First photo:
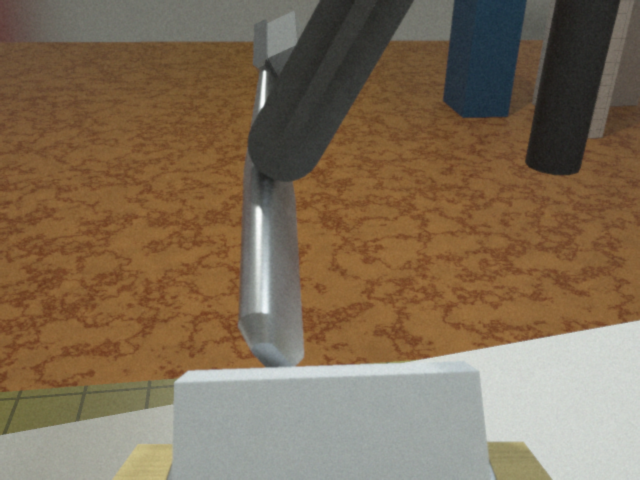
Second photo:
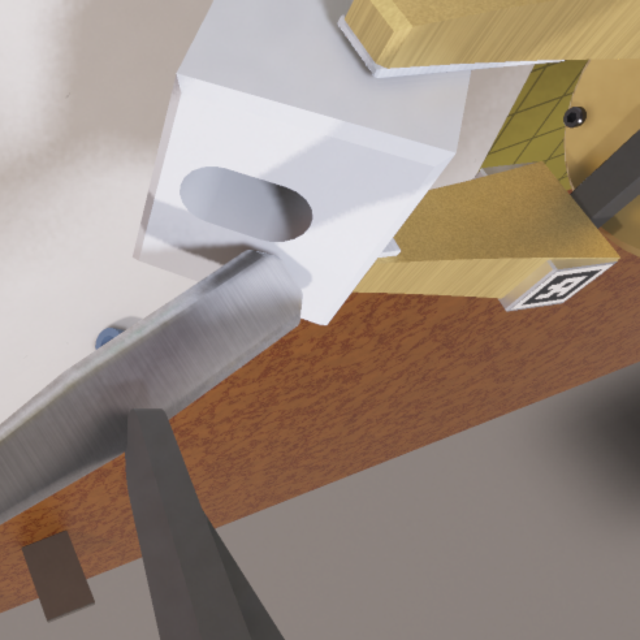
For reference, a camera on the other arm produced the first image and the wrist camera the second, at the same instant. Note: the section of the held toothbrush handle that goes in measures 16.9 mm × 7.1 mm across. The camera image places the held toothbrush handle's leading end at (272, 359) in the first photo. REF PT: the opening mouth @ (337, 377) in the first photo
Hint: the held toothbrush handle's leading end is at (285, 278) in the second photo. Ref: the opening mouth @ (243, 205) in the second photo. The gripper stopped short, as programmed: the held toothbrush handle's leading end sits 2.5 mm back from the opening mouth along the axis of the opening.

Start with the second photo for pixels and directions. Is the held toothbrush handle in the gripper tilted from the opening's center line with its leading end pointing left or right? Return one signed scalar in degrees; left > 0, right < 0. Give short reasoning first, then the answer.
Leading end at (285, 278)
50 mm back along its center line: (75, 424)
If it were straight, that would be at (208, 518)
The difference has a component of 156.9 px left
At about 6.4 px/mm, that's 156.9 / 6.4 = 24.5 mm
Its tail end leans asin(24.5 / 50) = 29° that way, so its leading end points right
So: -29
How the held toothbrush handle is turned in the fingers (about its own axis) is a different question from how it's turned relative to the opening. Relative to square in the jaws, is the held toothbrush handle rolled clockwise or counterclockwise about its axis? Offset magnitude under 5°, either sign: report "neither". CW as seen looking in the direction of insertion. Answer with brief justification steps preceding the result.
Across its leading end, its midline runs from (270, 255) to (299, 301)
Square in the fingers, that would run from (265, 260) to (305, 296)
So it's rolled about 24° clockwise
So: Clockwise
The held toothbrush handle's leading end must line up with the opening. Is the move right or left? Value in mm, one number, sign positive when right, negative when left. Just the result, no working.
-11.0
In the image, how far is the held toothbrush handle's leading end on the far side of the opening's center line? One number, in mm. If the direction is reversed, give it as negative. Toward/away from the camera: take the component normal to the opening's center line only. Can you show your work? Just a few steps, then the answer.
The second photo: leading end at (285, 278), opening at (243, 205)
The first photo: leading end at (272, 359), opening at (337, 377)
Let g be the gap along the axis, d the offset away from the second photo's camera, and s the offset to the right in the second photo
s ≈ 11.0 mm
In the second photo it looks 10.4 mm out along the axis: 0.7 g + 0.71 d - 0.04 s = 10.4
In the first photo it looks 3.5 mm out along the axis: 1.0 g + 0.01 d + 0.08 s = 3.5
Solving: g = 2.5 mm, d = 12.8 mm
So: 12.8
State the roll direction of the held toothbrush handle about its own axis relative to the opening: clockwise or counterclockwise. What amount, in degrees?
Clockwise, 25°
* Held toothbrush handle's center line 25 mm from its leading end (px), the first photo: (271, 256)
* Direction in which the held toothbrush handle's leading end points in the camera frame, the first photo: [0.06, 0.69, -0.72]
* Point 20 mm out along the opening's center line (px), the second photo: (211, 289)
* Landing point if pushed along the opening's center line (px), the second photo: (288, 268)
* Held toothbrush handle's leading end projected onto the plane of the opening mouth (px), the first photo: (272, 373)
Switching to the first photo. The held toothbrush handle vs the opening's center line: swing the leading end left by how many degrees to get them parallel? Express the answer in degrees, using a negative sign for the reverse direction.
1
